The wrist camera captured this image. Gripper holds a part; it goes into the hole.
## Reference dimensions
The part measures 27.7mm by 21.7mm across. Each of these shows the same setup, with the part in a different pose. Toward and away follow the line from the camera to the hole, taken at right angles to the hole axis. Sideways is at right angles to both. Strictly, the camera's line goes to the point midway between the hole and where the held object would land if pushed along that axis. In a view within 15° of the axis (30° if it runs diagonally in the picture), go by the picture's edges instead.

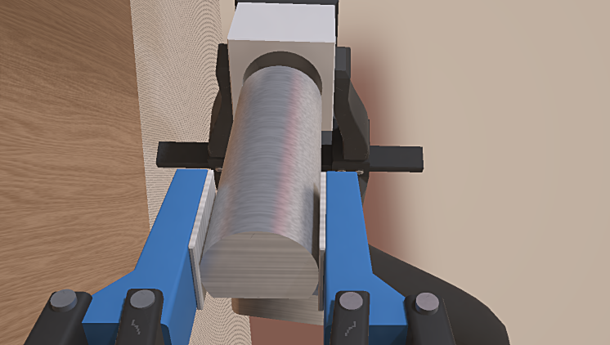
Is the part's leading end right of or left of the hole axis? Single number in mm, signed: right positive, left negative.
0.0
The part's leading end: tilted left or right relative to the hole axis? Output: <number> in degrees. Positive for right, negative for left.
0
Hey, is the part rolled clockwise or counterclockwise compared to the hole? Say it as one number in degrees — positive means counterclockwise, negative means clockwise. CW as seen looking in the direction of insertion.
0

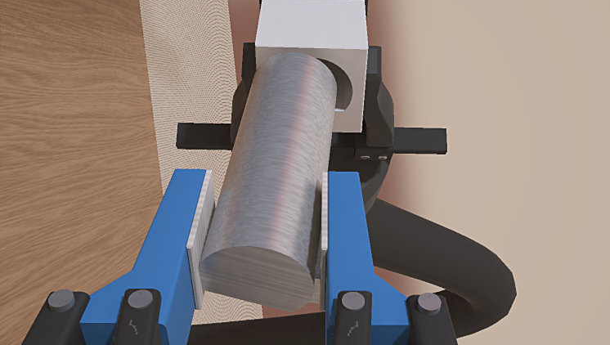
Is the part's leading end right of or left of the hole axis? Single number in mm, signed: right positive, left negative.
-5.5
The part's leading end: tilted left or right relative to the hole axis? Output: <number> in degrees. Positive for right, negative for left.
4
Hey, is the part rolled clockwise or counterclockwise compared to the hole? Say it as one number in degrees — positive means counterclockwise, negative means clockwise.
-18

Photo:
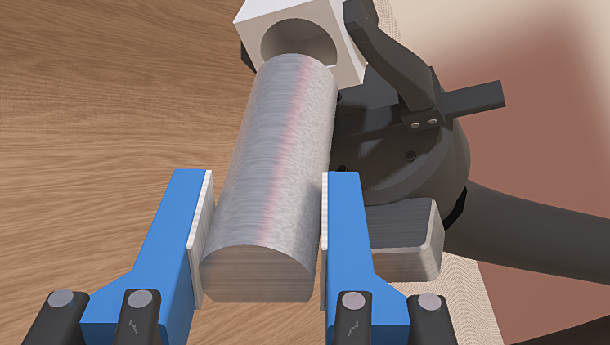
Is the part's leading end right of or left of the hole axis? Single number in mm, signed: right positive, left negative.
3.1
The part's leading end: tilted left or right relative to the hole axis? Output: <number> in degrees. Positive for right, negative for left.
-4
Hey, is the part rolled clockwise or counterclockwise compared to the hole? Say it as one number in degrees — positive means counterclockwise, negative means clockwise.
-15

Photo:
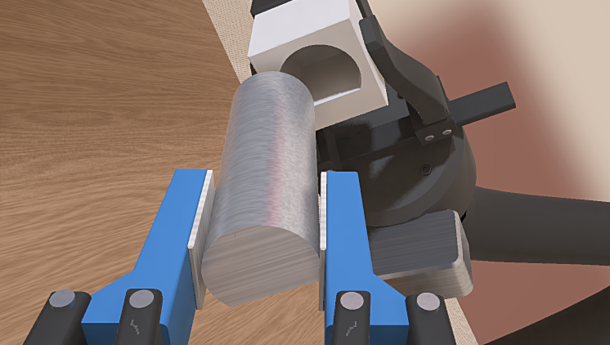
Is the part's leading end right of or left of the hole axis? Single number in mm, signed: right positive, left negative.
-15.2
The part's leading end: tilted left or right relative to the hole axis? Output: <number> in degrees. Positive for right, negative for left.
-1
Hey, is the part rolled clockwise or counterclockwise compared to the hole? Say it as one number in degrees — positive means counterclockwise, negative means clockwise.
-3

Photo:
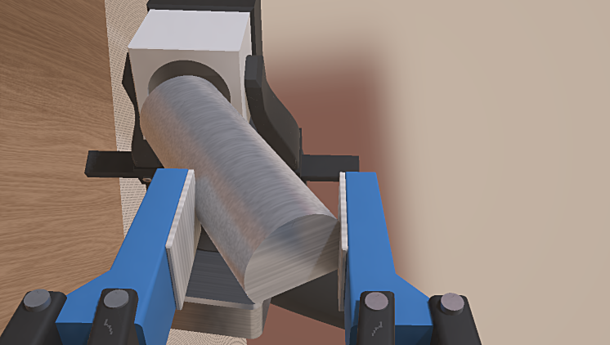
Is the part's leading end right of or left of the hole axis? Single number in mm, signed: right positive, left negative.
-0.1
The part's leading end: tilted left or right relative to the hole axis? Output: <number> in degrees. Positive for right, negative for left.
-28
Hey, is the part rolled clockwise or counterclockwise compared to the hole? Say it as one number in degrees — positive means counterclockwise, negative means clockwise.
0

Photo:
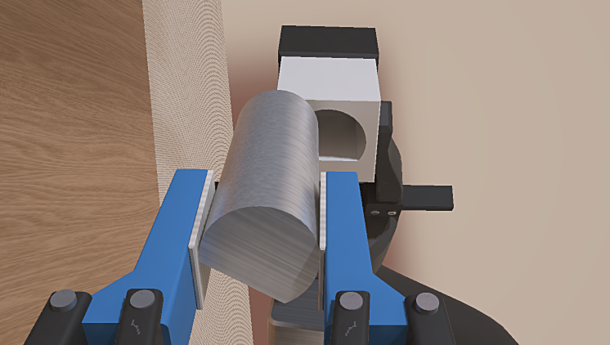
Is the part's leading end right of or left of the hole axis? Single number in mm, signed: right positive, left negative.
-17.6
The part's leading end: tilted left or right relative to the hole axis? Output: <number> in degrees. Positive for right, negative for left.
0
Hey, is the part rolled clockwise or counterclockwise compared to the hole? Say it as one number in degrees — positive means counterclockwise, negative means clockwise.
-32

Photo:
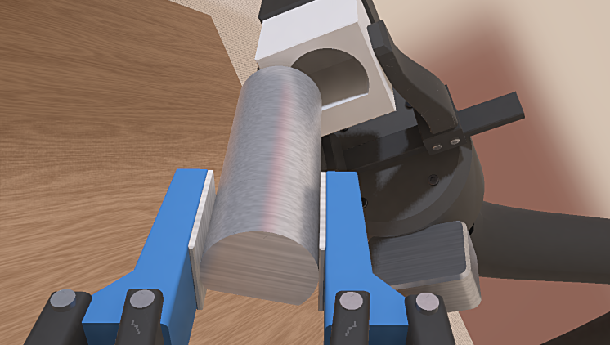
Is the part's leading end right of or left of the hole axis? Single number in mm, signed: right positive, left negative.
-15.2
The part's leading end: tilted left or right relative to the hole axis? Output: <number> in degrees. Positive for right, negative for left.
0
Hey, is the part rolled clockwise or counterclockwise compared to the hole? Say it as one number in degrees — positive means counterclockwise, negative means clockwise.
-38

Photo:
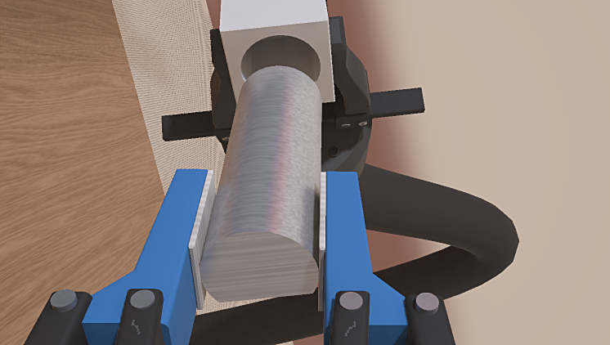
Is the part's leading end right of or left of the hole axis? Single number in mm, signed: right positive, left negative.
-0.8
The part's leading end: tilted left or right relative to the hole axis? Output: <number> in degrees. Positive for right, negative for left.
5
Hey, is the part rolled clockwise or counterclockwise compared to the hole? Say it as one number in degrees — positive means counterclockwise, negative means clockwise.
3
